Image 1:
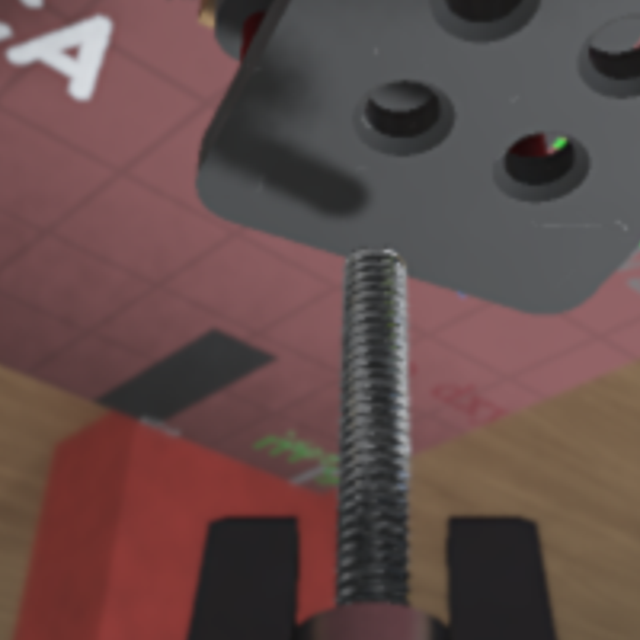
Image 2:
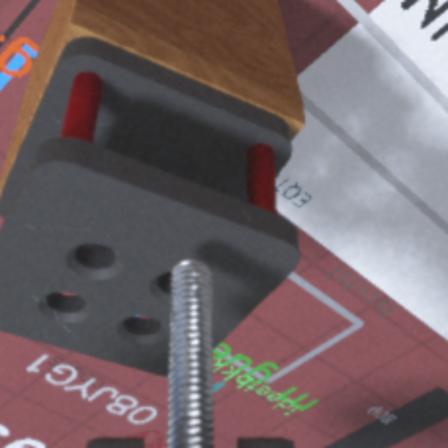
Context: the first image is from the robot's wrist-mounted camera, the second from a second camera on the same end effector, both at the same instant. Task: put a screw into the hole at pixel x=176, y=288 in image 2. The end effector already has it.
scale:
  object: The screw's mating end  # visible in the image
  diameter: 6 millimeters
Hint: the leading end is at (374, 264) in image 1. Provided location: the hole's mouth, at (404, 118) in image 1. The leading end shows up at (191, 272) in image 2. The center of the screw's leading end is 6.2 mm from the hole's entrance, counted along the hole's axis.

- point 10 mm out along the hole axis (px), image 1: (409, 198)
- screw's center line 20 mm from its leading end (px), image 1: (373, 454)
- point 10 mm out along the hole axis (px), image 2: (173, 340)
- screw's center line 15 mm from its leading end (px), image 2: (191, 358)
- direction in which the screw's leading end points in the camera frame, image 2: [0.00, -0.73, 0.68]
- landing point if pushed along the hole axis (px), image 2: (193, 240)
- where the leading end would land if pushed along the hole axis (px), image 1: (373, 216)
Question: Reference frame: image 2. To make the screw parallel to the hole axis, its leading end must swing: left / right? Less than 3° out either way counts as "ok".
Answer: ok
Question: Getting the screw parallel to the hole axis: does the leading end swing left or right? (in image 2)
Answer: right
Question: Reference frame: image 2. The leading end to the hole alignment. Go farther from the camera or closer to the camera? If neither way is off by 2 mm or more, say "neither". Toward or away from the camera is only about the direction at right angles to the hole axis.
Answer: farther
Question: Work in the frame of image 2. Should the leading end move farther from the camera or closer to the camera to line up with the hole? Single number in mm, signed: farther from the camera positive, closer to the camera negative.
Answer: 13
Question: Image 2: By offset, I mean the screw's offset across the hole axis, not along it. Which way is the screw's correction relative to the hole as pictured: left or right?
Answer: Left
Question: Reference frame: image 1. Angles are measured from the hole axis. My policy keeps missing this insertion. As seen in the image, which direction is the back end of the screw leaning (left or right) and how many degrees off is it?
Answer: Left, 2 degrees
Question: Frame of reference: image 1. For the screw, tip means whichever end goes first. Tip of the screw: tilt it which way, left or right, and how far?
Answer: 2° to the left
